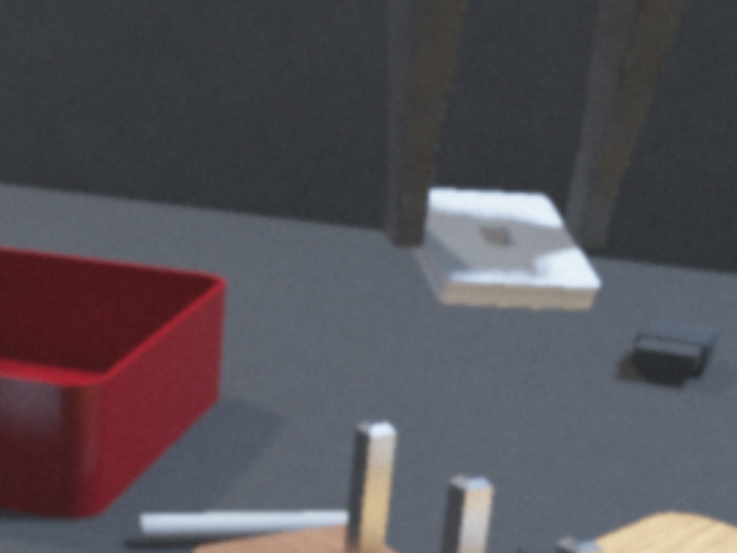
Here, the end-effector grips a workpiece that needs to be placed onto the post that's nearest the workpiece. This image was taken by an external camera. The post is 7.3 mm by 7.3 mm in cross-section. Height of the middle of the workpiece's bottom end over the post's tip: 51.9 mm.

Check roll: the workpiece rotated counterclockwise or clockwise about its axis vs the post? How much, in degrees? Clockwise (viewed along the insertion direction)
Clockwise, 14.1°
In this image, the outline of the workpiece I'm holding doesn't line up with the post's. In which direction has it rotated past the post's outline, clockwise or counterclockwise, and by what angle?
Clockwise, 14.1°.
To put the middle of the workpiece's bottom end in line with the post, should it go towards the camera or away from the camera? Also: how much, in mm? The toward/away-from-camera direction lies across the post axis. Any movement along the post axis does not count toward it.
Towards, 2 mm
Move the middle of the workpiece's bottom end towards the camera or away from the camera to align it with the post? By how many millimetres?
Towards, 2 mm
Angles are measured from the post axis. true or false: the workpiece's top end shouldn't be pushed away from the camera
false
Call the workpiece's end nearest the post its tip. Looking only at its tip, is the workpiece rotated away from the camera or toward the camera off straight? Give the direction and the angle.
Away from the camera, 15.9°
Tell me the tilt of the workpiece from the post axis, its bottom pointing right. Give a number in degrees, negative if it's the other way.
-11.5
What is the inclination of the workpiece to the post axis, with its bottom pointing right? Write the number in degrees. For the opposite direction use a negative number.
-11.5
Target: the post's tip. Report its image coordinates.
[471, 476]
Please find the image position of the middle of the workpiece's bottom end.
[489, 260]
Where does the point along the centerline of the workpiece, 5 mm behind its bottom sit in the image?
[496, 241]
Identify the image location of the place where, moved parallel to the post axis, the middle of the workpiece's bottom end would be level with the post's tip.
[463, 472]
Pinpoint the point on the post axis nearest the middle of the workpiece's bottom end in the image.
[498, 263]
